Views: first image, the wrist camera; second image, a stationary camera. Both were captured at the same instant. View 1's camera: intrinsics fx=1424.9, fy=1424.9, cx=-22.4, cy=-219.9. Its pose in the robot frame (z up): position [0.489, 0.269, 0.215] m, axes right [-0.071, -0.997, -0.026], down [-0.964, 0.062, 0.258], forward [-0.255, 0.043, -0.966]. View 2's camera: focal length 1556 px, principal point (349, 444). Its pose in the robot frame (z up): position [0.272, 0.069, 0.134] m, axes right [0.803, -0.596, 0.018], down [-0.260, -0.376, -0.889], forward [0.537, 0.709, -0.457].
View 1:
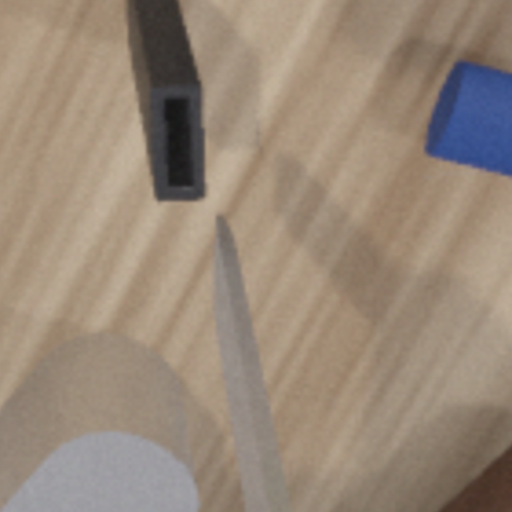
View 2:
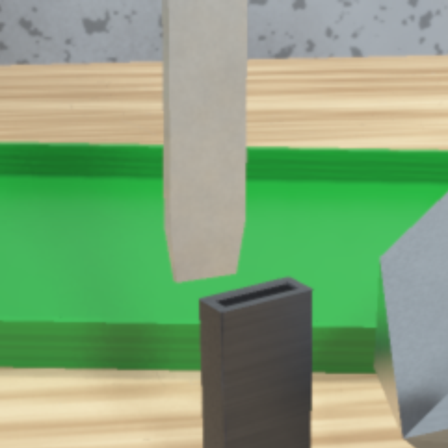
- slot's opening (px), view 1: (178, 144)
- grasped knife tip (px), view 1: (218, 248)
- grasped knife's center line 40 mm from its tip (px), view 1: (257, 458)
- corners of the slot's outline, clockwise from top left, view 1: (164, 99), (188, 98), (191, 188), (168, 189)
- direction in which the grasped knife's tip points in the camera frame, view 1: [0.07, -0.21, 0.98]
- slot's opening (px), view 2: (256, 293)
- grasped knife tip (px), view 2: (205, 277)
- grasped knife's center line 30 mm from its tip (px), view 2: (205, 66)
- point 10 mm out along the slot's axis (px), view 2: (255, 231)
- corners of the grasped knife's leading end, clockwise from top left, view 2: (173, 280), (232, 271), (236, 273), (176, 282)
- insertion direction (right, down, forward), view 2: [-0.02, 0.89, 0.46]
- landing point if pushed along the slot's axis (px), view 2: (206, 318)
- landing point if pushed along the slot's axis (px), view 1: (211, 220)
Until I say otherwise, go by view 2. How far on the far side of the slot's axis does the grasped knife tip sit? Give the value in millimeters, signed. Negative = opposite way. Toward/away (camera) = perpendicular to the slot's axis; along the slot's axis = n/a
-9.5
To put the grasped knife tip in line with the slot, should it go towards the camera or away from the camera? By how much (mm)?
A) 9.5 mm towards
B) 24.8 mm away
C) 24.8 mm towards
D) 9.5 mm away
D
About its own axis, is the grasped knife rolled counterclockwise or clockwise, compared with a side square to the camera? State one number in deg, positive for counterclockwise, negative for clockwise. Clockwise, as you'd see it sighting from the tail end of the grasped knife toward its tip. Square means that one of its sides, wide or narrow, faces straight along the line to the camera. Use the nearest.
+28
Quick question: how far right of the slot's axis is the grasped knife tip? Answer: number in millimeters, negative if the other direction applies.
-7.5
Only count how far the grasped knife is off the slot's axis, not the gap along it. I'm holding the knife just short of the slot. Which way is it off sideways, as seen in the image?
Left.
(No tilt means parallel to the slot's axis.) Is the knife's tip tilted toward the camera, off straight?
Yes.
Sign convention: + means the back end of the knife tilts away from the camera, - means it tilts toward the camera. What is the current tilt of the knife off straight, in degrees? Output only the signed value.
+3
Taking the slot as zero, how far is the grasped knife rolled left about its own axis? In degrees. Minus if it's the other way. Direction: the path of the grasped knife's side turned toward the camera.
+4
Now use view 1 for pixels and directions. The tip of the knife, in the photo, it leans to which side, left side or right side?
right
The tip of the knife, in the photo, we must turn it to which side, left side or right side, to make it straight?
left
